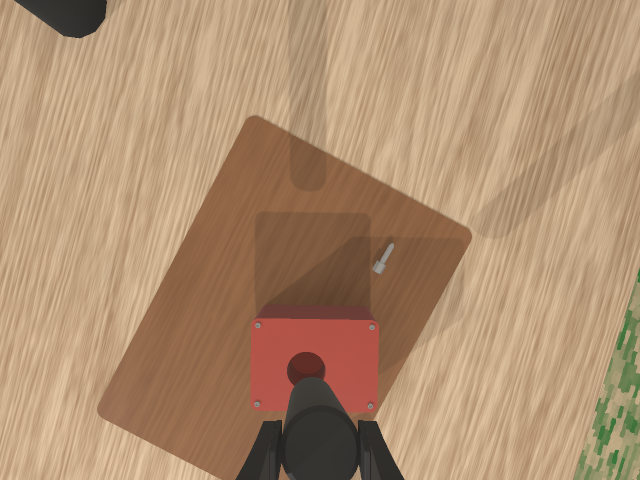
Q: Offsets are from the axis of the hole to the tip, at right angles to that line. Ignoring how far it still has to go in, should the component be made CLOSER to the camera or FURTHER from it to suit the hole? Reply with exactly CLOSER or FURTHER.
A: CLOSER

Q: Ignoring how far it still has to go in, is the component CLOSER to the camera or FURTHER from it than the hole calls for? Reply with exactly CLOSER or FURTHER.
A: FURTHER

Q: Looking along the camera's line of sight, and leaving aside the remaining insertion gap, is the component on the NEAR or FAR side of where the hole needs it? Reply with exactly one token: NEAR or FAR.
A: FAR

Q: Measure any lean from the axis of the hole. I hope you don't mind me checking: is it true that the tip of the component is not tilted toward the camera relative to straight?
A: Yes

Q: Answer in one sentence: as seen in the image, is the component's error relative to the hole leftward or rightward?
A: Its error is rightward.
